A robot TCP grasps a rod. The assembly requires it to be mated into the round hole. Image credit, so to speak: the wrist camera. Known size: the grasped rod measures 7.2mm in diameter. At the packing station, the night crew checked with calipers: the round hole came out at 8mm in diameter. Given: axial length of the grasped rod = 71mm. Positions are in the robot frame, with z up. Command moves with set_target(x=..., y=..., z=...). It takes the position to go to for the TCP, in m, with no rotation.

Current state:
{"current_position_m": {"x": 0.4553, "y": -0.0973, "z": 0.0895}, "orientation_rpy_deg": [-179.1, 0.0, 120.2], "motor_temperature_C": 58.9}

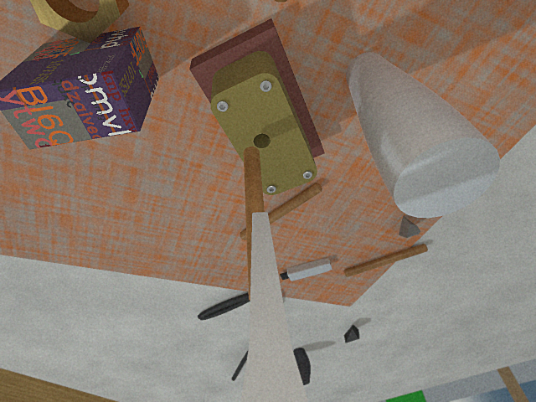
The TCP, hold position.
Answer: set_target(x=0.4553, y=-0.0973, z=0.0895)

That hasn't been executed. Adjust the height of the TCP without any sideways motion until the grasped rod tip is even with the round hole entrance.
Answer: set_target(x=0.4553, y=-0.0973, z=0.0814)
